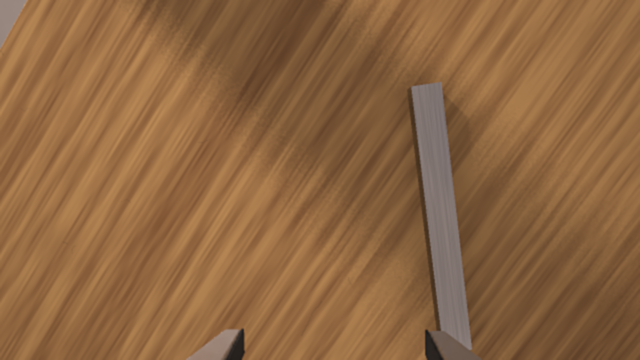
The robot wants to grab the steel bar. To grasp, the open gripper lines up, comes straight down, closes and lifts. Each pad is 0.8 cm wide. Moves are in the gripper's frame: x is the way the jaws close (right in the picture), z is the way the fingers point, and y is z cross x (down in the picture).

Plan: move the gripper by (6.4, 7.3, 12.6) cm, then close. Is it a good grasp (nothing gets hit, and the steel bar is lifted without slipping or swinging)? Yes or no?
No
